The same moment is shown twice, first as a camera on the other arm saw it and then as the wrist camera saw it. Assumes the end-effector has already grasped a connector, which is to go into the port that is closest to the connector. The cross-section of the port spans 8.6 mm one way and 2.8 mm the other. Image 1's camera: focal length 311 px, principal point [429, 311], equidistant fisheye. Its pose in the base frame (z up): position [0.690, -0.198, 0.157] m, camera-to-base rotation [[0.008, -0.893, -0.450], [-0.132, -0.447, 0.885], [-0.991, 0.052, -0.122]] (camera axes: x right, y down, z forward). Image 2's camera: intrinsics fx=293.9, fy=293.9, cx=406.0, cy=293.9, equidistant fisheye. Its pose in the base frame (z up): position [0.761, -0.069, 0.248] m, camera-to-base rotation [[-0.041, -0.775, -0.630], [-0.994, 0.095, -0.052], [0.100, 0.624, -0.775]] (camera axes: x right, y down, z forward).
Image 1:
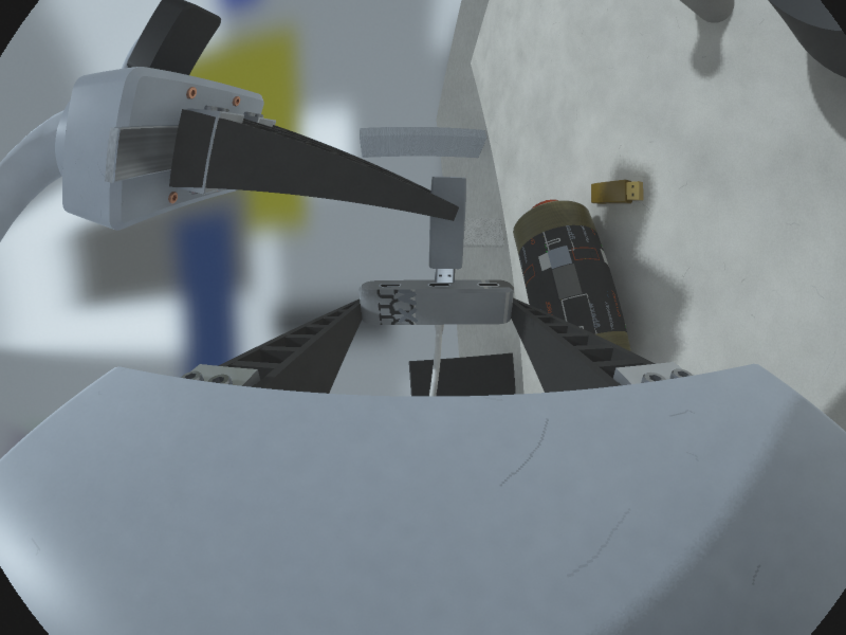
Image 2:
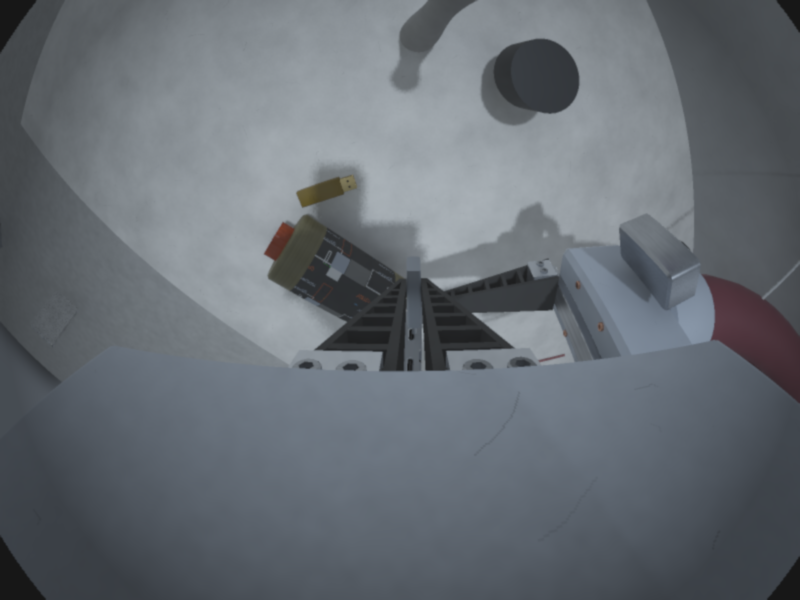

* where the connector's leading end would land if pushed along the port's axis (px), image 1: [444, 286]

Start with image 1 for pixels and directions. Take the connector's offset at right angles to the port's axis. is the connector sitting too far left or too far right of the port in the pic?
too far right
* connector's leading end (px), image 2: [414, 329]

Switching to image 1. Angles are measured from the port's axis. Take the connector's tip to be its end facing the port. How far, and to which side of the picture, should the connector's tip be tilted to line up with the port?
2° to the right
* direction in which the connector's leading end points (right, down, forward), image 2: [0.02, 0.78, 0.62]
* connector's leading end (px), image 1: [444, 282]
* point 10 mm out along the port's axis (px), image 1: [439, 262]
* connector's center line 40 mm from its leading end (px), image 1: [448, 184]
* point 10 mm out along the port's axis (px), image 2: [410, 321]
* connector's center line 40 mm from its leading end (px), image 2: [413, 268]

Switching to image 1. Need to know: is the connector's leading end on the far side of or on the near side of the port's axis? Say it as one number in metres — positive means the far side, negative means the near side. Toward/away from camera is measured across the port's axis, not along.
-0.0015

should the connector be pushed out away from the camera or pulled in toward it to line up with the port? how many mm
pushed out away from the camera, 1.5 mm
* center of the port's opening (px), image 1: [439, 284]
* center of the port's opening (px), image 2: [411, 334]
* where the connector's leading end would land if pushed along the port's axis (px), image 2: [414, 331]

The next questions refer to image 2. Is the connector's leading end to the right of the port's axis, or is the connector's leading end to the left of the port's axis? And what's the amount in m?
right, 0.0017 m
